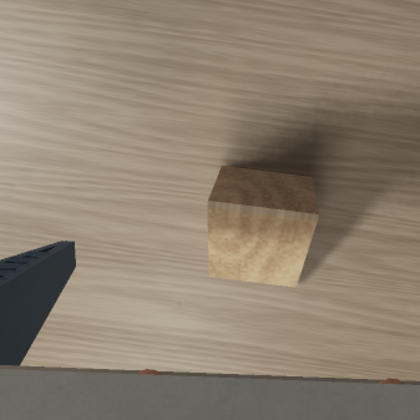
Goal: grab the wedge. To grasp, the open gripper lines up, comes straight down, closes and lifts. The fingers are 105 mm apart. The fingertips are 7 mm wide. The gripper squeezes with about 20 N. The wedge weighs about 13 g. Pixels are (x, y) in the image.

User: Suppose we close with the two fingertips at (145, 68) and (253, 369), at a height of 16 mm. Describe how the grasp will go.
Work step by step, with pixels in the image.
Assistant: Way in: clear.
The fingers overlap it by 7 mm from their tips.
They meet a corner or a slope.
That's too steep for friction to hold.
Answer: It slips out as the fingers close.
